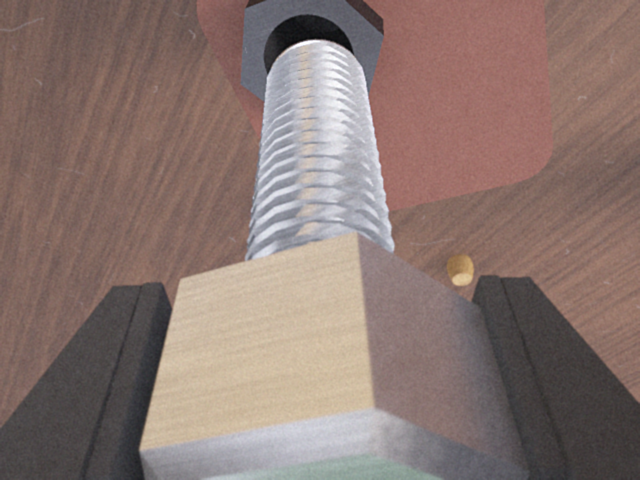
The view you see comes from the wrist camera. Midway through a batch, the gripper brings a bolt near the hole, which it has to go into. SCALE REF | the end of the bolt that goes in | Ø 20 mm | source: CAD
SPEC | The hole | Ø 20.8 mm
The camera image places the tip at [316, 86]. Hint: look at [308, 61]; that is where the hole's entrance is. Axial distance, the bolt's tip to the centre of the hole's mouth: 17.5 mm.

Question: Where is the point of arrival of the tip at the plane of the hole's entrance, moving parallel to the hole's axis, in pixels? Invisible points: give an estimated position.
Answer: [322, 48]
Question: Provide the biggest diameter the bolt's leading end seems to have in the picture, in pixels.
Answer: 91 px
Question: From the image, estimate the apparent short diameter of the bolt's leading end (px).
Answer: 84 px
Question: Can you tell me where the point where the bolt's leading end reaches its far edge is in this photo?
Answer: [308, 125]
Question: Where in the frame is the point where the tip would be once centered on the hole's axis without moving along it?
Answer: [301, 99]
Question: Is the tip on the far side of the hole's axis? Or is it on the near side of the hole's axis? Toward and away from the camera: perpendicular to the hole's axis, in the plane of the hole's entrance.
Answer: Near side
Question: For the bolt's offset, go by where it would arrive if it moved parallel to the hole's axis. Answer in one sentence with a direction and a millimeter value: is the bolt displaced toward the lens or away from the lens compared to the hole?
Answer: It is displaced 3.5 mm toward the lens.
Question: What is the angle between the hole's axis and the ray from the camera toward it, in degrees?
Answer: 25°
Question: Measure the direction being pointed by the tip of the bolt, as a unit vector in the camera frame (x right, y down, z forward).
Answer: [-0.01, -0.71, 0.70]
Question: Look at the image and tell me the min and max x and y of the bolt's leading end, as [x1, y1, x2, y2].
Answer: [270, 41, 361, 126]
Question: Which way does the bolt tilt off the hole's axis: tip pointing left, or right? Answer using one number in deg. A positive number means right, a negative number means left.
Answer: -5
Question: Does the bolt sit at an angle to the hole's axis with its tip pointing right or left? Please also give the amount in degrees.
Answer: Left, 5°
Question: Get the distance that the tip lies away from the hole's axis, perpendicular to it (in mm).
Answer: 4.3 mm
